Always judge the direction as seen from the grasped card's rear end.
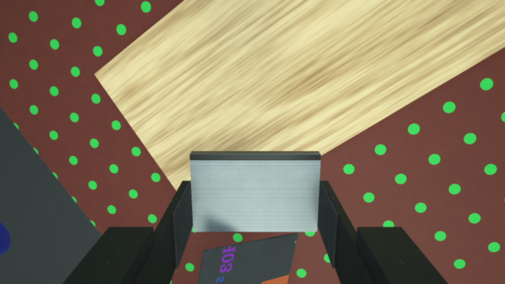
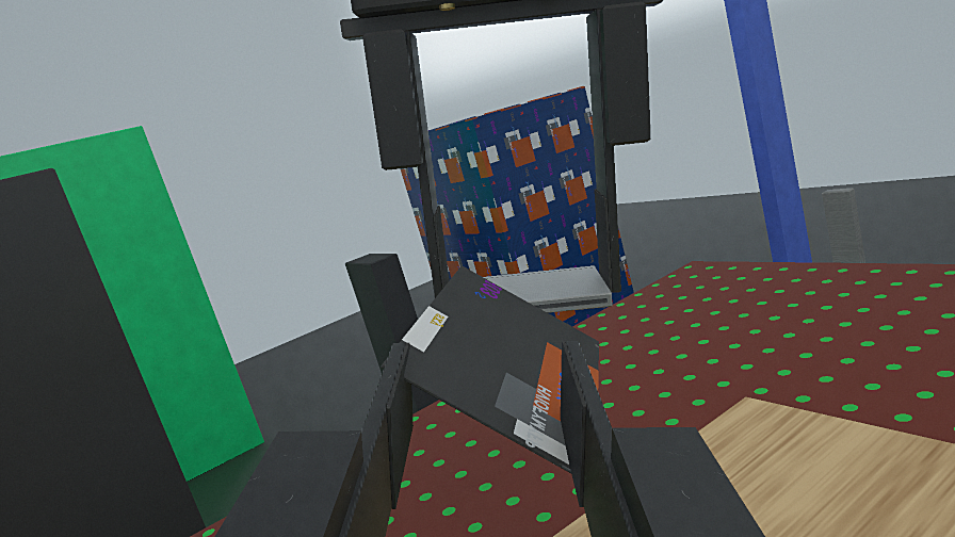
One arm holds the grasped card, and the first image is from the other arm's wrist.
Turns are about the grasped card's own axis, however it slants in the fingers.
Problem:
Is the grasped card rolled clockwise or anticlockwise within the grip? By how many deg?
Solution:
Clockwise, 28.0 degrees

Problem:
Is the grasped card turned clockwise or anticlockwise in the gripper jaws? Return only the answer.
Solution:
Clockwise
